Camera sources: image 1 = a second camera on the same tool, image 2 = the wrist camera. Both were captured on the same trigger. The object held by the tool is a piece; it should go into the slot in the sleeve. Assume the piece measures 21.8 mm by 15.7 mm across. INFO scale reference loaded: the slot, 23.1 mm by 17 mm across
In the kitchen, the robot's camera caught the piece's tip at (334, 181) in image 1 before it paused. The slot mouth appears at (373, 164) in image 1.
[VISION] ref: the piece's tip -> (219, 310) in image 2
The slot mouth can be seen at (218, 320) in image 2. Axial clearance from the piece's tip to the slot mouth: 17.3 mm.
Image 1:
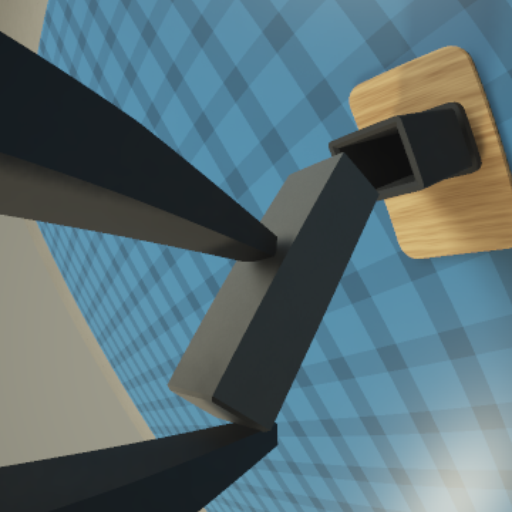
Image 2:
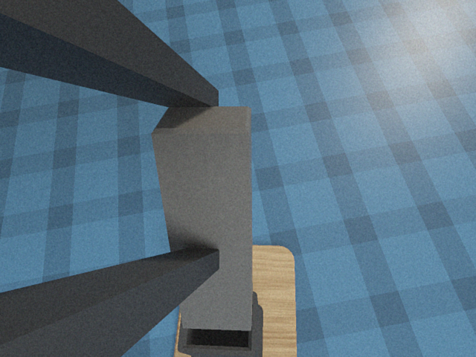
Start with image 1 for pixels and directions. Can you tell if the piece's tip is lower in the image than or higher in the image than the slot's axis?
lower

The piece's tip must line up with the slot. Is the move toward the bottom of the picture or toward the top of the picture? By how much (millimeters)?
1.1 mm up

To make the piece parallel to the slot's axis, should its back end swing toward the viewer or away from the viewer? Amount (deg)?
1° toward

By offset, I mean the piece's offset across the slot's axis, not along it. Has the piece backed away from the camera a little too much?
Yes

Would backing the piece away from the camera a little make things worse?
Yes

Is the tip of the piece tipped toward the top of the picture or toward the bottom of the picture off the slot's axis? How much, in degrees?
30° up

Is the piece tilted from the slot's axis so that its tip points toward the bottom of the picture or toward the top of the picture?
up
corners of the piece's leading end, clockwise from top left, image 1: (294, 174), (344, 153), (376, 190), (325, 205)
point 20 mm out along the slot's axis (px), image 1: (332, 177)
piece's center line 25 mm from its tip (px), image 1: (297, 249)
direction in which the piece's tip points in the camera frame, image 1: [0.40, -0.85, 0.33]
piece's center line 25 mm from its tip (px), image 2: (215, 255)
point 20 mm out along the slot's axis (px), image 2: (211, 312)
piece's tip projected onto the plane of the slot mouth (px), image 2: (224, 318)
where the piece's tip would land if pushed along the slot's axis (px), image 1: (368, 169)

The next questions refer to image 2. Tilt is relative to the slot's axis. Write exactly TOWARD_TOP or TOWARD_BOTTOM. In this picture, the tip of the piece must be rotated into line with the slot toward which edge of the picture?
TOWARD_TOP

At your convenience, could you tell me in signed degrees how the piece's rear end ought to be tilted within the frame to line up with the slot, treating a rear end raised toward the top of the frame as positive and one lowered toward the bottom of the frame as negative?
-30°
